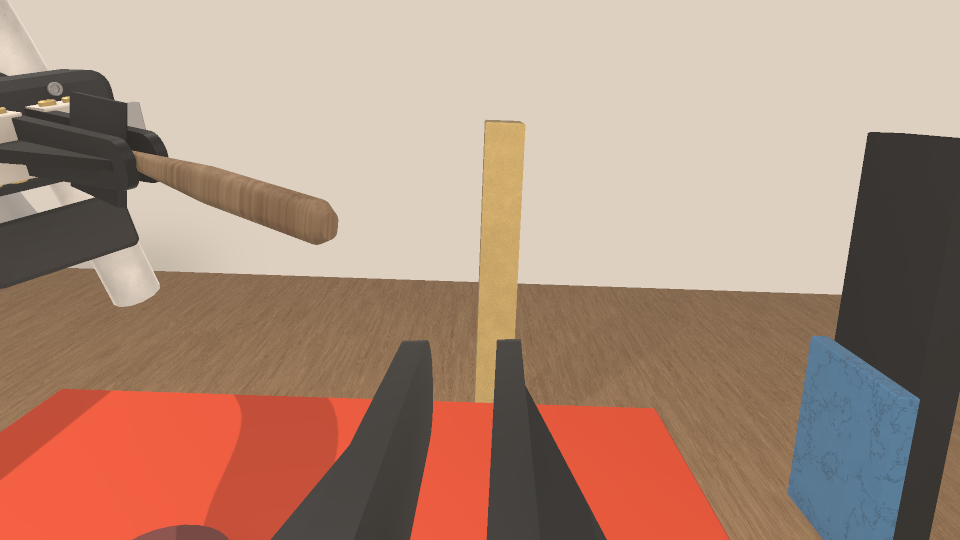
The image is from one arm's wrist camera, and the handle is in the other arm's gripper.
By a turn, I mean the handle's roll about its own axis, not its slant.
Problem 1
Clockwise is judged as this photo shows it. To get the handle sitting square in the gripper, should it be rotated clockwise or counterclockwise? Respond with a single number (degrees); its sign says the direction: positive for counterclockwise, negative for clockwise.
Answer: 14
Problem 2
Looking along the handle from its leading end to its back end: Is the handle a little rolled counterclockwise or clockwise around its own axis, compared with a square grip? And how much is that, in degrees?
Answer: Clockwise, 14 degrees
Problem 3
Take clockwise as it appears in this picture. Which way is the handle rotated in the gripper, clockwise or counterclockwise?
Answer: Clockwise
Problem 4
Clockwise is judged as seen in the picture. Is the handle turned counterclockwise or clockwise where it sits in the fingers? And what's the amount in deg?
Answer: Clockwise, 14 degrees
